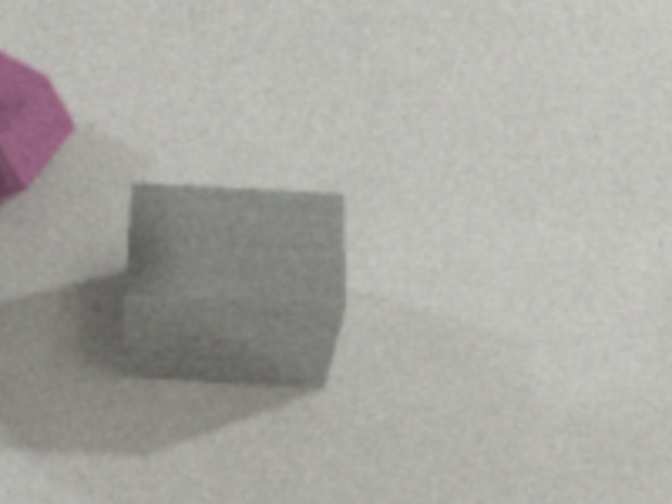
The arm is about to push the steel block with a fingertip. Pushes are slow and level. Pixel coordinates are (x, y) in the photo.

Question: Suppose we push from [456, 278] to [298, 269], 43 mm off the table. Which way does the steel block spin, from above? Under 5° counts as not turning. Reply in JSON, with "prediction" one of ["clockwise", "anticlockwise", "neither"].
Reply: {"prediction": "neither"}
